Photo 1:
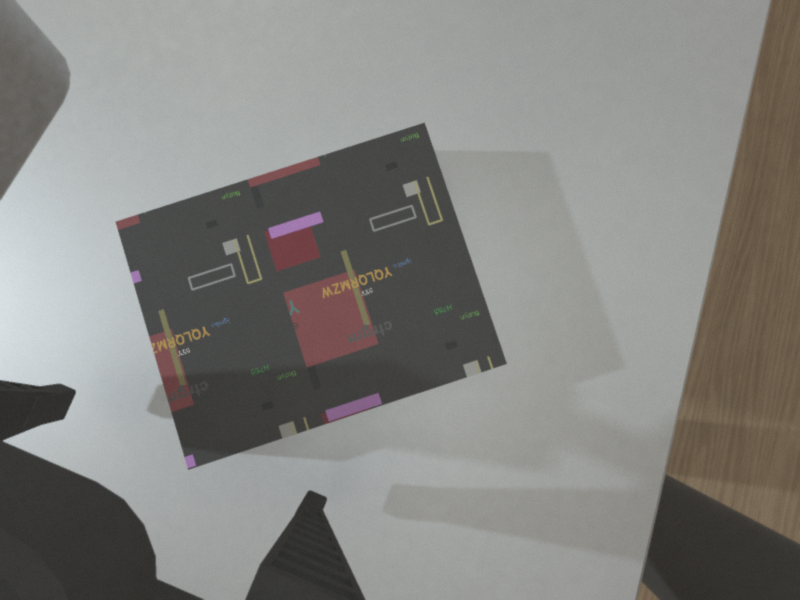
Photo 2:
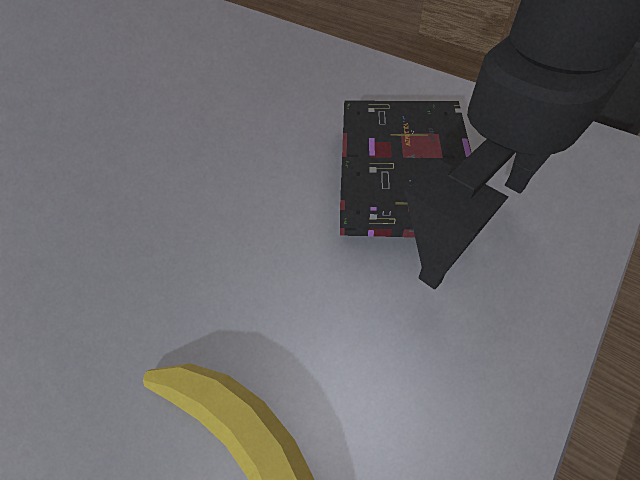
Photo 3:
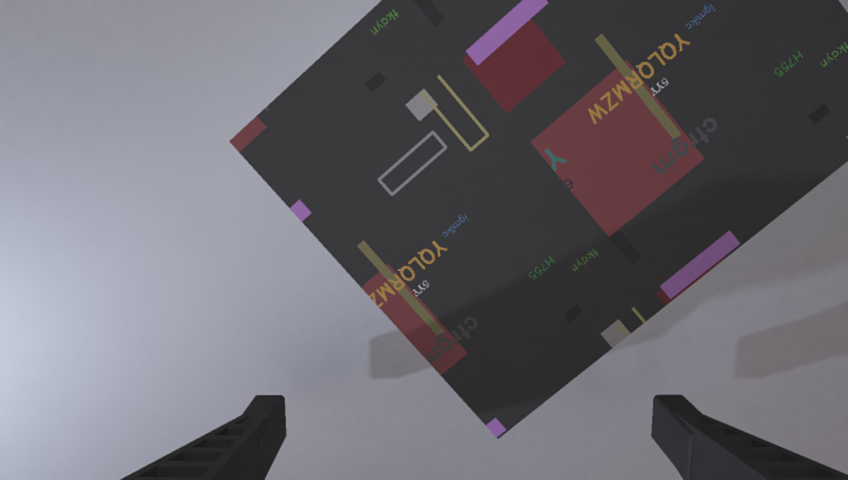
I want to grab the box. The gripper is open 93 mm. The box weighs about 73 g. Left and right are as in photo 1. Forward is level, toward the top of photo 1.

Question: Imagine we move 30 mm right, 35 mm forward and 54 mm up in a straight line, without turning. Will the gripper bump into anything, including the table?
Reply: No
